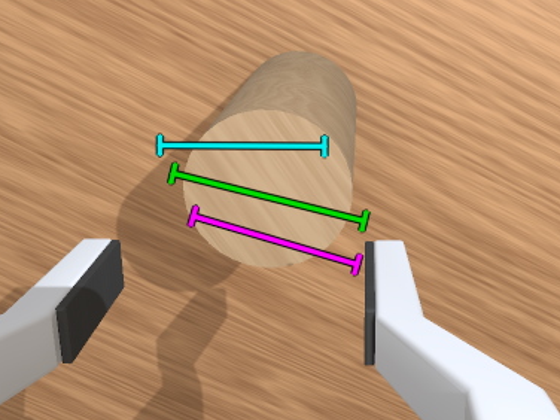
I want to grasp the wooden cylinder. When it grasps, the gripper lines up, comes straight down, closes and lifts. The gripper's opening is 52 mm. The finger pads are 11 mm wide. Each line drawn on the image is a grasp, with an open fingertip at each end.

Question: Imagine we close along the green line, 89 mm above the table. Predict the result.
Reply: The fingers miss it, and close on air.
